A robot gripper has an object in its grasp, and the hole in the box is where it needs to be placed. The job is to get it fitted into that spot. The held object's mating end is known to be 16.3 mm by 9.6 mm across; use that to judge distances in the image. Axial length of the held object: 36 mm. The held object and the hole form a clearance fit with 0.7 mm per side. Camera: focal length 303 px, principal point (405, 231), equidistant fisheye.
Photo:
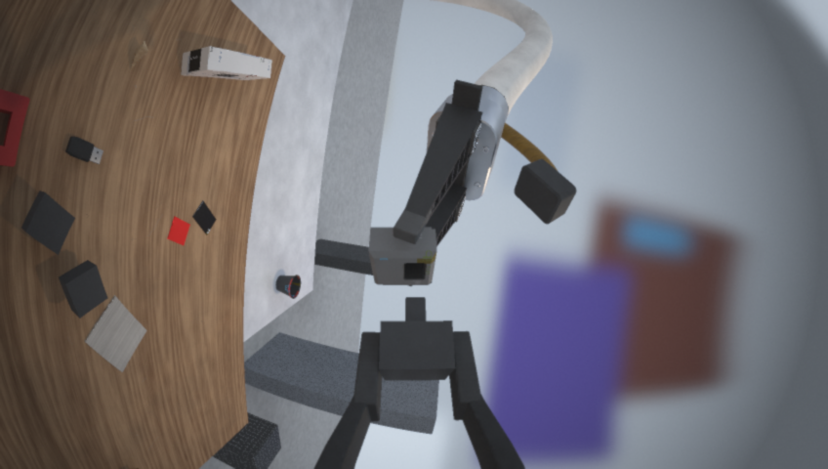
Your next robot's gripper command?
It's lined up and straight, so guide it straight in.

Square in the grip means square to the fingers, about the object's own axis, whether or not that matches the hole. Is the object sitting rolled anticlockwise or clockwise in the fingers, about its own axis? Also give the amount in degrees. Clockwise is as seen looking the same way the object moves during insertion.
0 degrees
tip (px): (415, 303)
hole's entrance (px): (414, 271)
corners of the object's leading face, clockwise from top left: (405, 297), (425, 297), (423, 308), (405, 309)
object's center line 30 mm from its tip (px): (415, 362)
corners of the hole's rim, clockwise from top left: (403, 263), (425, 263), (424, 279), (404, 279)
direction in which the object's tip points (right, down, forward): [0.00, -0.81, 0.59]
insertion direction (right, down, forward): [0.00, -0.81, 0.59]
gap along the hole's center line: 1.79 cm
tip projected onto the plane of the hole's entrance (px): (414, 271)
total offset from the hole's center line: 0.00 cm
